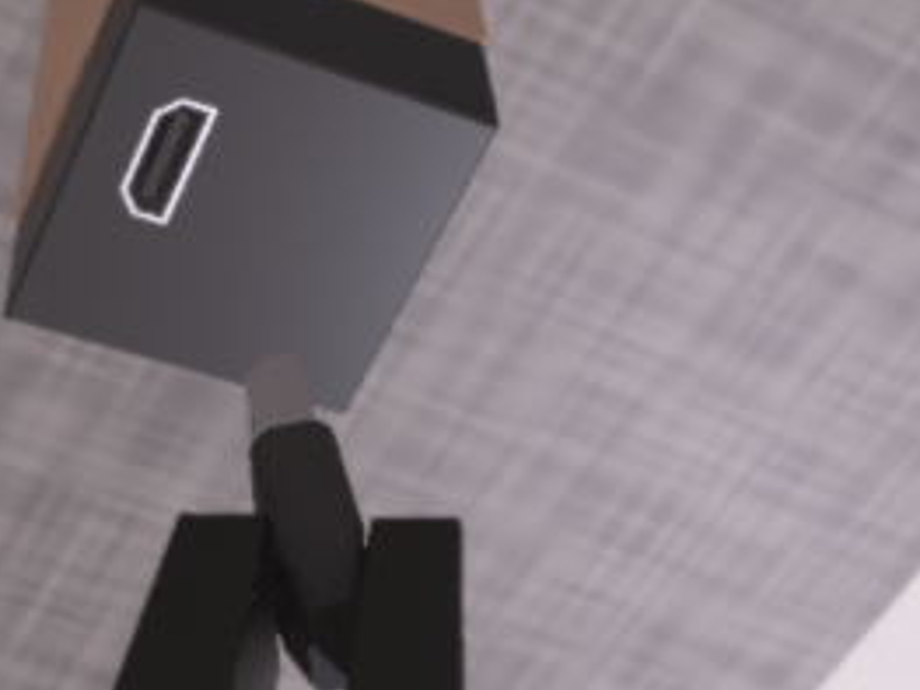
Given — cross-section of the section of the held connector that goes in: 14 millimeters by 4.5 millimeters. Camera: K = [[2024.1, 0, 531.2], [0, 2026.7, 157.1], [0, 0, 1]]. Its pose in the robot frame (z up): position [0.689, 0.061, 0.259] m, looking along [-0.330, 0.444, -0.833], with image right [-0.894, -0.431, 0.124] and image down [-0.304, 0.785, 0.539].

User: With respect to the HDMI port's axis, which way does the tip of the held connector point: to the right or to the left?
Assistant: Left
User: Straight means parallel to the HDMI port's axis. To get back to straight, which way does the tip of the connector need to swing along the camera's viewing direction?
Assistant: Away from the camera
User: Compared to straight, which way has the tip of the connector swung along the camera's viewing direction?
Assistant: Toward the camera
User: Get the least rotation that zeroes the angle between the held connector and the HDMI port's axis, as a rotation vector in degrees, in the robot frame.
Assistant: [0, 11, 0]
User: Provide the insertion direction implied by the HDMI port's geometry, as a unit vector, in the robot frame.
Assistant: [0.00, 0.00, -1.00]
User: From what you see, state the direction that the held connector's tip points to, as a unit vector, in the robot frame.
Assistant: [0.19, 0.00, -0.98]
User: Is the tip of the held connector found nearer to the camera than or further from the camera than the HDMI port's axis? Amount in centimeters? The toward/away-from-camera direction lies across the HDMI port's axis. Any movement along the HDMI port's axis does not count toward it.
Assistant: Nearer, 0.3 cm
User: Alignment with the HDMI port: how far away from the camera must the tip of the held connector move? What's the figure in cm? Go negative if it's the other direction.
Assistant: +0.3
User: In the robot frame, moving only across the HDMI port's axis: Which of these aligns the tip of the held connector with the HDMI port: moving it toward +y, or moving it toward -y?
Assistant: +y
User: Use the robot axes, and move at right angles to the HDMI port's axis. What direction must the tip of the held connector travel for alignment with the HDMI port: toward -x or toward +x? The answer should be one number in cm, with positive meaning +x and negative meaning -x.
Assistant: +0.9
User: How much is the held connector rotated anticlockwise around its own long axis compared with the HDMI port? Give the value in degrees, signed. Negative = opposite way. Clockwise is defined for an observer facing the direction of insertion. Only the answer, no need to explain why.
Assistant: +25.3
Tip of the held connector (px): (272, 413)
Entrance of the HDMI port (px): (164, 159)
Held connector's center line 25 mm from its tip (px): (336, 635)
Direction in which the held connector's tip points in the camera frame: [-0.29, -0.59, 0.75]
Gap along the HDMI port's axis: 4.5 cm
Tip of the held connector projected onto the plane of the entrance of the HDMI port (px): (265, 138)
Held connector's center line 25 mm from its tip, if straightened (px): (278, 624)
